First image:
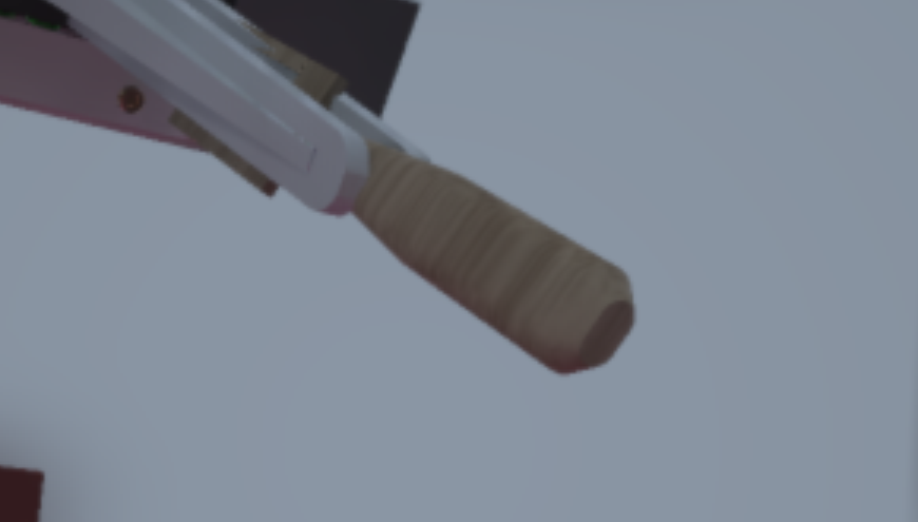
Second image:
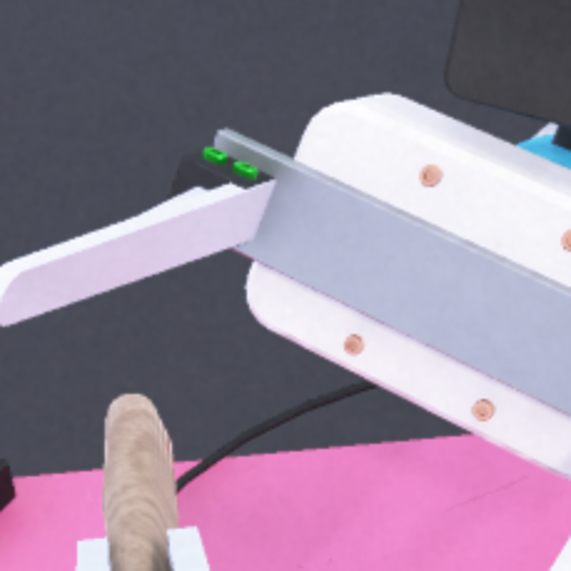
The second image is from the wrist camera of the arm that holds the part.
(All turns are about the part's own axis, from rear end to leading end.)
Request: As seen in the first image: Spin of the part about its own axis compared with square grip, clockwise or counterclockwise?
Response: Clockwise
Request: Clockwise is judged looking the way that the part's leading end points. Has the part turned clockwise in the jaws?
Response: No
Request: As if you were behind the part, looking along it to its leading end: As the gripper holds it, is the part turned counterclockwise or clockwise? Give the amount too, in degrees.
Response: 18.7 degrees counterclockwise
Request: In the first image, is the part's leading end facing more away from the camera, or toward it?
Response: Toward
